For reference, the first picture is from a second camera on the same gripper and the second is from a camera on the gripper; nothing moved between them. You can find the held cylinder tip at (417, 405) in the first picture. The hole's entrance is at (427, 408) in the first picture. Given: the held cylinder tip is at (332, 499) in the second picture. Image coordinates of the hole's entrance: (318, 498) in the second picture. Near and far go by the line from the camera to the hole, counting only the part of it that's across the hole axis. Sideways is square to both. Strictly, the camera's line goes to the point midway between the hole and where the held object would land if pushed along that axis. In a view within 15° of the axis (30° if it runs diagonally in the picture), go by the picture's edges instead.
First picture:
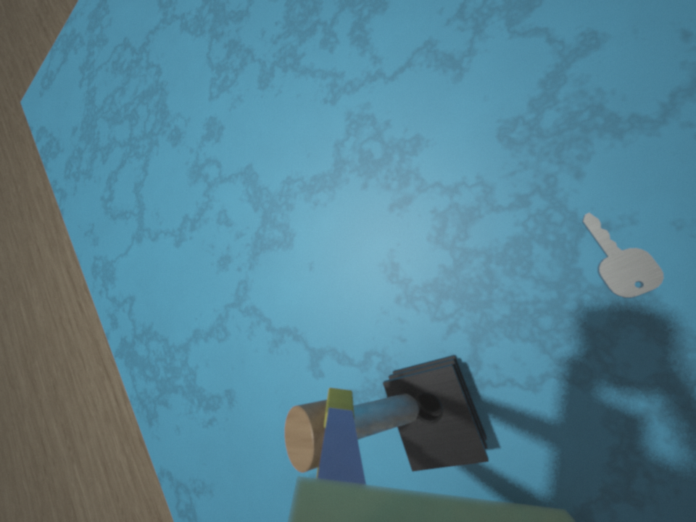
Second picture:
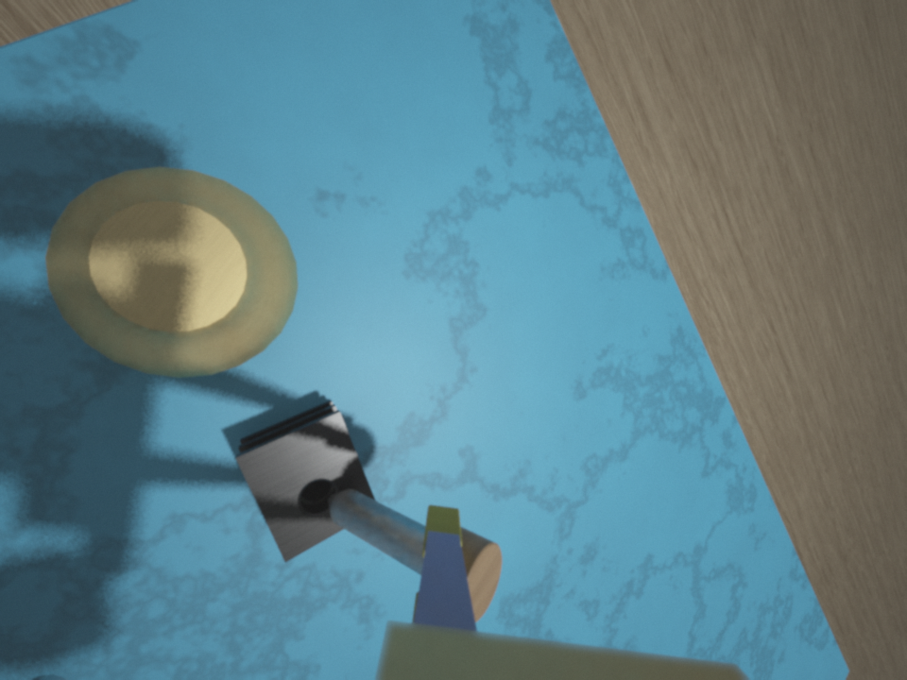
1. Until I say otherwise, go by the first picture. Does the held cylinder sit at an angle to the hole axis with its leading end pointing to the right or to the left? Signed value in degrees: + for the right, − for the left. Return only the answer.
28.2
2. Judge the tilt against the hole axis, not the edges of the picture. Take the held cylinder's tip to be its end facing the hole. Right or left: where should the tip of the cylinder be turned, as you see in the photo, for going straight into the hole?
left
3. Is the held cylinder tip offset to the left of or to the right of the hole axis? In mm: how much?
left, 6.0 mm
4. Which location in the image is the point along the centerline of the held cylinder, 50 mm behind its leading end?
(354, 422)
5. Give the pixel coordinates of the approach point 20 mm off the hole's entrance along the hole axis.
(422, 422)
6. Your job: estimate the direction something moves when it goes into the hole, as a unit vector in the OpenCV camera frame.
[0.39, 0.07, 0.92]
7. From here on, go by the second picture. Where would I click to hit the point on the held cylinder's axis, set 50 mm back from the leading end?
(412, 543)
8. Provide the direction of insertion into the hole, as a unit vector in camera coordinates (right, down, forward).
[-0.43, -0.05, 0.90]
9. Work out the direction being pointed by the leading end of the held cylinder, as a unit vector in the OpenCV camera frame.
[-0.81, -0.11, 0.58]
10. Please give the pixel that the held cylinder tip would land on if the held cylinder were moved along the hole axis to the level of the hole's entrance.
(331, 498)
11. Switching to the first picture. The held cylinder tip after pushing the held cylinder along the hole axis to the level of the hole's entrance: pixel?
(417, 404)
